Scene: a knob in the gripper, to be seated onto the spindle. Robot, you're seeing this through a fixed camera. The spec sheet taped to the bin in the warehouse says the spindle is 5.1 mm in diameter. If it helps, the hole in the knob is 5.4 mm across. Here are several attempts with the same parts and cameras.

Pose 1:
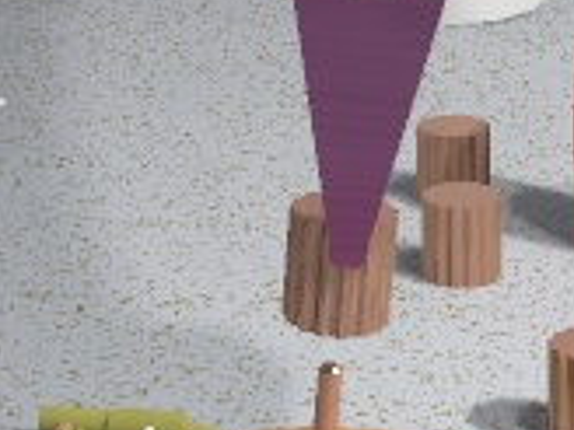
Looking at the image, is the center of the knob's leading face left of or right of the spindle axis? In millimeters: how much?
0.0 mm
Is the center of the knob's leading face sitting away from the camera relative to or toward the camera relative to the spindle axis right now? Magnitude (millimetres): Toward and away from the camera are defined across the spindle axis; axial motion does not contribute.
0.0 mm
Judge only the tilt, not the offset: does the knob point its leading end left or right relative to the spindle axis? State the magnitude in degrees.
0.0°
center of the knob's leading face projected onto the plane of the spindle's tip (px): (331, 364)

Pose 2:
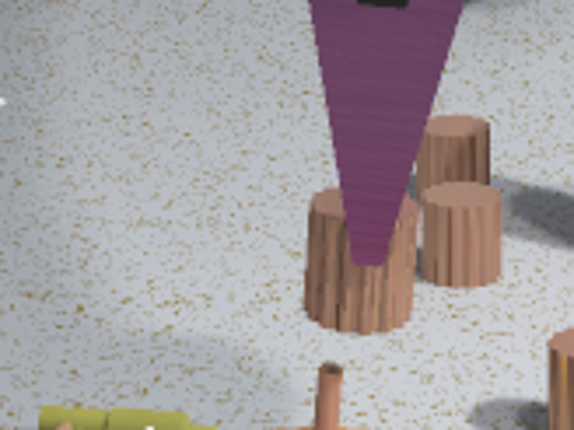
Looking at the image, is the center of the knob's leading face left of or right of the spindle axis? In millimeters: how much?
right, 4.3 mm
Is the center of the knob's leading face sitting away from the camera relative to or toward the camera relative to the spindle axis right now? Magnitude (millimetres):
toward, 2.8 mm
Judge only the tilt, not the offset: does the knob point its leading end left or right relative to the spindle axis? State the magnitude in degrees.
right, 0.9°
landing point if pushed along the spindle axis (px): (352, 372)

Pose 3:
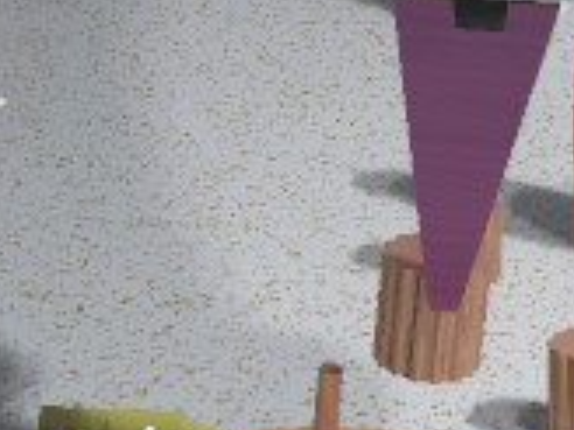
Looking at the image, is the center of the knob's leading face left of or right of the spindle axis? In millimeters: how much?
right, 18.9 mm
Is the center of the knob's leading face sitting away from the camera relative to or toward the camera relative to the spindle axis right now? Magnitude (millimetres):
toward, 0.5 mm
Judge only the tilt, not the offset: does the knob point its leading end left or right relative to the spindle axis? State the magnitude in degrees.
left, 0.6°
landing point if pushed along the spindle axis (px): (424, 374)

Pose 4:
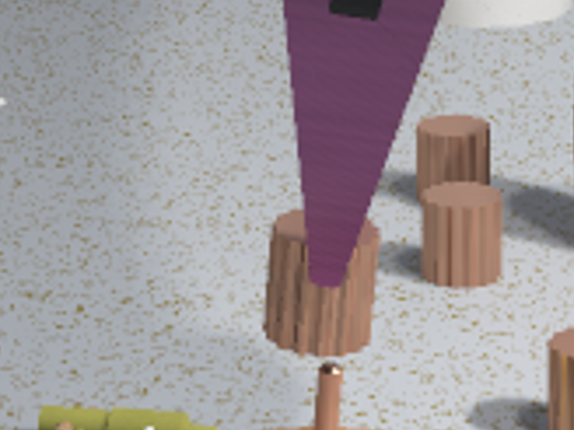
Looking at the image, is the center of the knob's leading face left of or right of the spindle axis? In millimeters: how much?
left, 3.4 mm
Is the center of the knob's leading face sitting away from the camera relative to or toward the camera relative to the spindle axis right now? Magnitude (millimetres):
away, 0.2 mm
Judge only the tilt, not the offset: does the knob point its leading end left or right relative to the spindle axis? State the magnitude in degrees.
left, 0.3°
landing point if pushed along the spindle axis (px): (314, 362)

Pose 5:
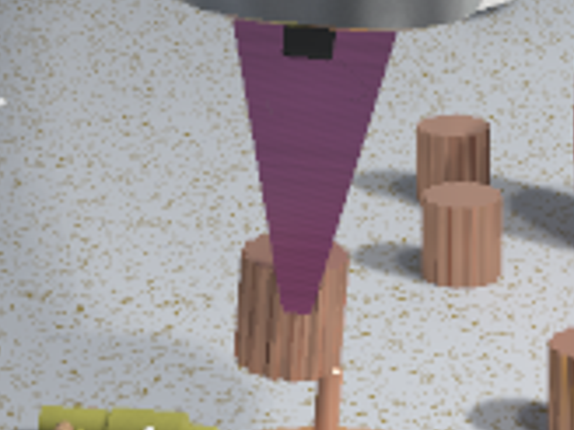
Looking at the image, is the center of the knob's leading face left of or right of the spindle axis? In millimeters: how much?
left, 8.9 mm
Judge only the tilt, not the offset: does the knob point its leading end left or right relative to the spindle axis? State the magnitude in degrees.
right, 0.1°
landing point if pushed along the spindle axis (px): (287, 360)

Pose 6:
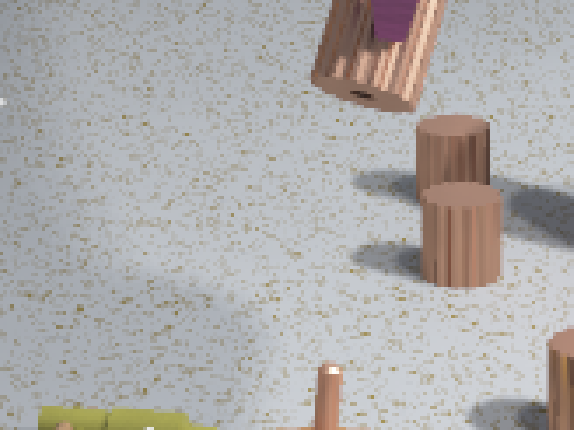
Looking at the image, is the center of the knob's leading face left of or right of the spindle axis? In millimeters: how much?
right, 1.7 mm
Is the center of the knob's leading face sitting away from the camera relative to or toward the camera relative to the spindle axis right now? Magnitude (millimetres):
away, 0.2 mm
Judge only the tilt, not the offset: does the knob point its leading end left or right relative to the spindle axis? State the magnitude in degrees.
left, 11.0°
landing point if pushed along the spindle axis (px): (339, 364)

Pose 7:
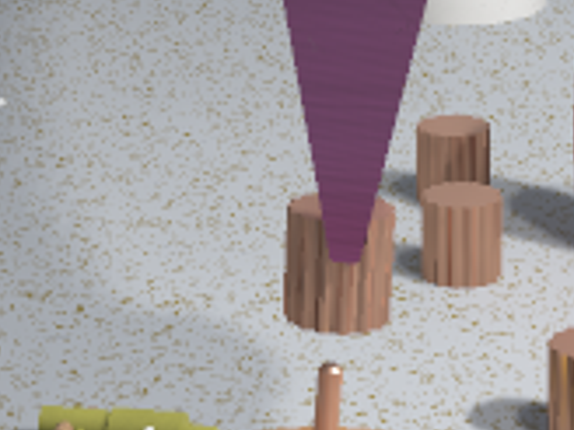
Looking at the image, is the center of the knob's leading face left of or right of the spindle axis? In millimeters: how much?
right, 0.2 mm
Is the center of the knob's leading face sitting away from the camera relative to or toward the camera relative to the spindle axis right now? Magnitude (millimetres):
away, 3.6 mm
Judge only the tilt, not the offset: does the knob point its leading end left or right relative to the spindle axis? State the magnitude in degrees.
right, 2.1°
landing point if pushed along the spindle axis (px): (332, 357)
